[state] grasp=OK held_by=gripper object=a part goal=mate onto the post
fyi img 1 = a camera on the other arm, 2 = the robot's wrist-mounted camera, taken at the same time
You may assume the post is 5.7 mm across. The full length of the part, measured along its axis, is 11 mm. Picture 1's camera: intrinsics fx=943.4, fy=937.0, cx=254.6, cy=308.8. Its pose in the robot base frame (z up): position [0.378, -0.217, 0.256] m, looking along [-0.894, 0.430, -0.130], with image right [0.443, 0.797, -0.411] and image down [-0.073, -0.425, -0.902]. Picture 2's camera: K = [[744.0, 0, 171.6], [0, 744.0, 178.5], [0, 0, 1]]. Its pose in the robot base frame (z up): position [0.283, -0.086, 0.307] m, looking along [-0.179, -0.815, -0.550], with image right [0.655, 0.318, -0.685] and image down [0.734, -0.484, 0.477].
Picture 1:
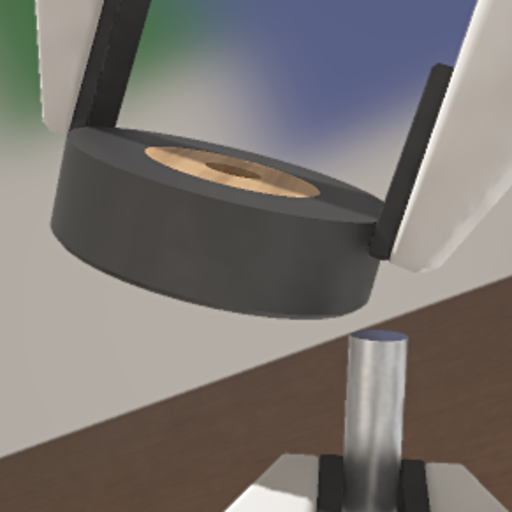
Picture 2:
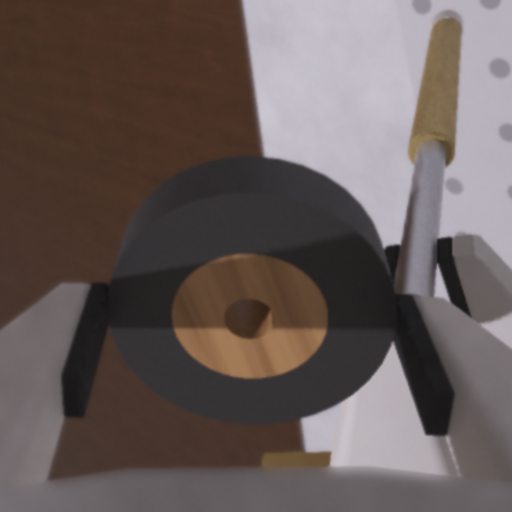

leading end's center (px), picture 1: (211, 261)
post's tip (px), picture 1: (378, 335)
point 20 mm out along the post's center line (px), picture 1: (390, 130)
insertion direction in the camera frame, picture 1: [-0.03, 0.99, 0.17]
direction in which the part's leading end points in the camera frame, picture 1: [-0.24, 0.93, 0.29]
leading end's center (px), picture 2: (249, 271)
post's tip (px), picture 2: (411, 310)
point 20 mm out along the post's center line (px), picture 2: (398, 408)
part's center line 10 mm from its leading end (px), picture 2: (249, 316)
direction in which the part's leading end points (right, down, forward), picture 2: [0.10, -0.47, 0.88]
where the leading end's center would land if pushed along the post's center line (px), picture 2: (259, 252)
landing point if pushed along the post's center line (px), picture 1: (210, 306)
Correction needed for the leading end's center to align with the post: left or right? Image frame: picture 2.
right
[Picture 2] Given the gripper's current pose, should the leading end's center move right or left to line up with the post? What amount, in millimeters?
right, 22.3 mm
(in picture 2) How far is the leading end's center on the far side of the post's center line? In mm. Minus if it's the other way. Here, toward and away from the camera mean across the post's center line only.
-1.7
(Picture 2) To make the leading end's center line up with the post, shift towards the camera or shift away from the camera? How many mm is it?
away, 1.7 mm
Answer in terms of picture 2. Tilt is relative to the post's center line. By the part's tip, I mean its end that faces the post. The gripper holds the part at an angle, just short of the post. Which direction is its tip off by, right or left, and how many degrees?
Left, 14 degrees
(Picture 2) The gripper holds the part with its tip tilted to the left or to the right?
The tip is tilted to the left.
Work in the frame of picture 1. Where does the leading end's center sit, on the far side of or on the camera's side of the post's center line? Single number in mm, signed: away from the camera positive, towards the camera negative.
13.5
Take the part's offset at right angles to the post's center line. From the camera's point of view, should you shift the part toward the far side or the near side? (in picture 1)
The near side
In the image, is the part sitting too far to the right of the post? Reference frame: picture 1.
No
